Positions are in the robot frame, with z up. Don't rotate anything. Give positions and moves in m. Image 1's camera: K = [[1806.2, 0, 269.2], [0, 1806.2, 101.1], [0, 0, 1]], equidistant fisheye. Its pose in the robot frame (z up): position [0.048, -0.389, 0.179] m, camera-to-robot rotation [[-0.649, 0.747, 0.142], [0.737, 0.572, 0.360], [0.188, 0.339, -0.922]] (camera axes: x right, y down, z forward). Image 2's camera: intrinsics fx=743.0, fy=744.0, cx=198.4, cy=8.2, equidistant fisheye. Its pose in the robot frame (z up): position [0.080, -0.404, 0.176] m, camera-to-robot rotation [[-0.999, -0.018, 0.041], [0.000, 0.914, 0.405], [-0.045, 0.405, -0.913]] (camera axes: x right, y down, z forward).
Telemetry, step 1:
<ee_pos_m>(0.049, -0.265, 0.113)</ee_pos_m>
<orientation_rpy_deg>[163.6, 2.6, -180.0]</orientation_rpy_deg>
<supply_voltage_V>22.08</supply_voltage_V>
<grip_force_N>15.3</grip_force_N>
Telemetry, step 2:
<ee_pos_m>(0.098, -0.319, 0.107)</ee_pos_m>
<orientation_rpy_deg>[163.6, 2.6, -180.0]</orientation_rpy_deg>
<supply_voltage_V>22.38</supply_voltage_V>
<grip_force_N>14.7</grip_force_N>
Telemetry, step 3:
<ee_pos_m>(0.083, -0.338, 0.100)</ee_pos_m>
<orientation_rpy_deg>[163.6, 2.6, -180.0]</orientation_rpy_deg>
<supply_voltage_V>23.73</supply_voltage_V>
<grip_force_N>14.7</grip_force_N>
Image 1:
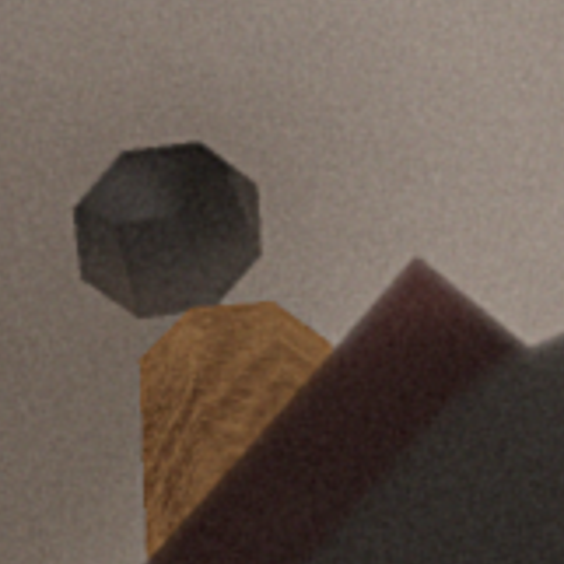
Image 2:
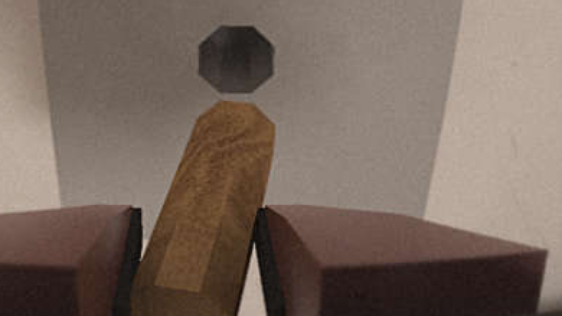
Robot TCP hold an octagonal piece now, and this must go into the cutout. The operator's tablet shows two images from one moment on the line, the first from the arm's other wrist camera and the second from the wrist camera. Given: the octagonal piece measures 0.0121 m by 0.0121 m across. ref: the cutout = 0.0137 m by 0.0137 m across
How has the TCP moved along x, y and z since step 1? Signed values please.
(0.034, -0.073, -0.013)

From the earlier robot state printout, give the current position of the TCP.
(0.083, -0.338, 0.100)

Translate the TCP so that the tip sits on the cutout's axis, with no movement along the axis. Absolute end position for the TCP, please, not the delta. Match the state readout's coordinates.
(0.083, -0.340, 0.100)
